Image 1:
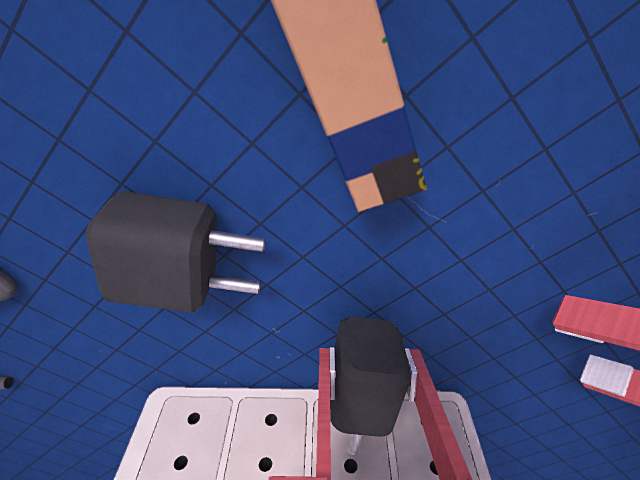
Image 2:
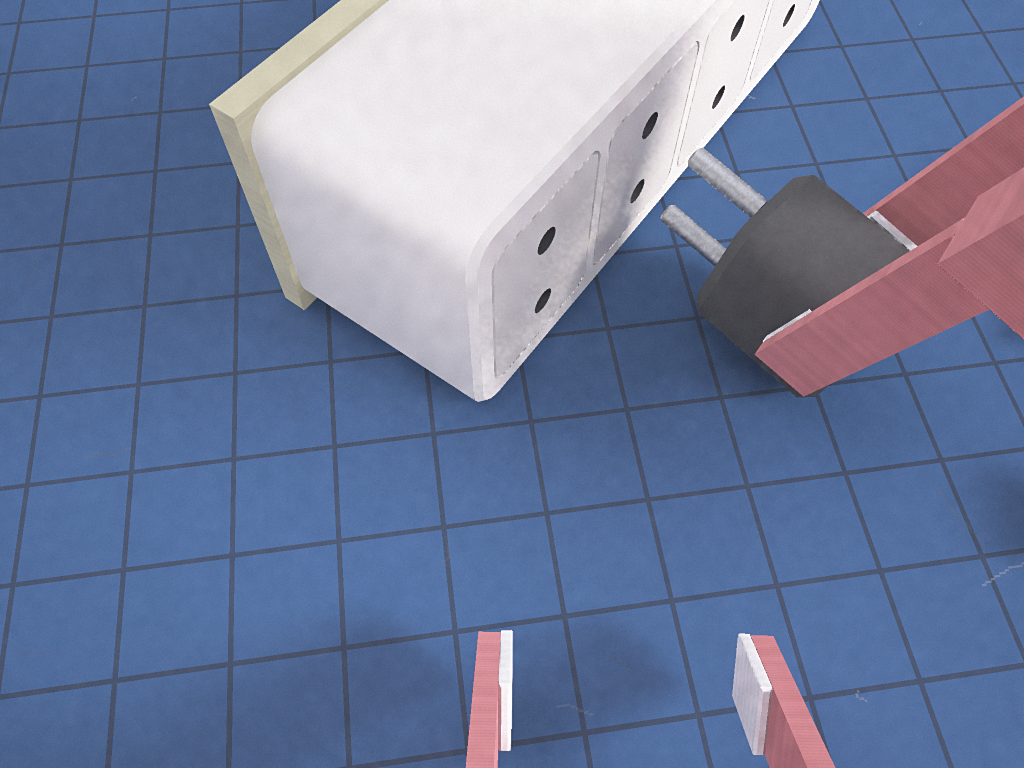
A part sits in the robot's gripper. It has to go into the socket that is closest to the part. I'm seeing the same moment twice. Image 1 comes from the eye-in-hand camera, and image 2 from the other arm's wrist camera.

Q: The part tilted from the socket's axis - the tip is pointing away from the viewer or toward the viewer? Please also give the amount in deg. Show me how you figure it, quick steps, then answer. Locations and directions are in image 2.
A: If it were straight, the part would be seen about 76° from end-on
It's seen about 78° from end-on
Its back end leans 78 - 76 = 2° away from the viewer, so its tip points toward the viewer
Final answer: toward, 2°

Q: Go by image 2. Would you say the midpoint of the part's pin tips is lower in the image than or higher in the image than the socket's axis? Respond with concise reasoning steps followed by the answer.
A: Tip at (679, 184), socket at (643, 159)
Gap along the axis ≈ 9.0 mm
Pushed straight in, it lands at (642, 165)
Its miss has a component of 5.5 px toward the bottom of the picture
Scale that way ≈ 5.01 px/mm
Offset = 5.5 / 5.01 = 1.1 mm
Final answer: lower

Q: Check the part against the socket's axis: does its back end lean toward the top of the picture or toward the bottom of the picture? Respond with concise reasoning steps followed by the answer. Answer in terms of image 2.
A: Tip at (679, 184)
30 mm back along its center line: (792, 279)
If it were straight, that would be at (811, 253)
The difference has a component of 31.8 px toward the bottom of the picture
At about 5.26 px/mm, that's 31.8 / 5.26 = 6.0 mm
Its back end leans asin(6.0 / 30) = 12° that way, so its tip points toward the top of the picture
Final answer: down

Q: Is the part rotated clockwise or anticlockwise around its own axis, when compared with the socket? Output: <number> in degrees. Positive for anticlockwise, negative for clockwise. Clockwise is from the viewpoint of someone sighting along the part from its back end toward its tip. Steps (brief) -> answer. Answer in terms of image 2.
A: Across its tip, its midline runs from (672, 190) to (685, 179)
Matched to the socket, that would run from (672, 190) to (685, 179)
So it's rolled about 0°
Final answer: 0

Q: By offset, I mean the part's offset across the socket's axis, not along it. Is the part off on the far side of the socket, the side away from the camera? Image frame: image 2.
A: Yes

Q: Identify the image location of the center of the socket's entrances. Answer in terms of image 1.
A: (349, 442)

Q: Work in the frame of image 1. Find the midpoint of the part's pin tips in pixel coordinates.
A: (350, 429)

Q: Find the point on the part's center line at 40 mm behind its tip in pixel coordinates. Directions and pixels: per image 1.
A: (369, 361)

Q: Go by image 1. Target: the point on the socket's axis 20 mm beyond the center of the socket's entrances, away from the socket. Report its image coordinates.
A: (352, 419)

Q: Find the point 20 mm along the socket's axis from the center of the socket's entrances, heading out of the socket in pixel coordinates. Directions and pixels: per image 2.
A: (728, 203)

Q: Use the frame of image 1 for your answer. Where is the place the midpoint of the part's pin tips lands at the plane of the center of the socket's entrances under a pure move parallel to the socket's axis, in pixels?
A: (349, 439)

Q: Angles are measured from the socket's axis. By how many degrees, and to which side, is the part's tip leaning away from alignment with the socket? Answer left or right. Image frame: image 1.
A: 6 degrees, left
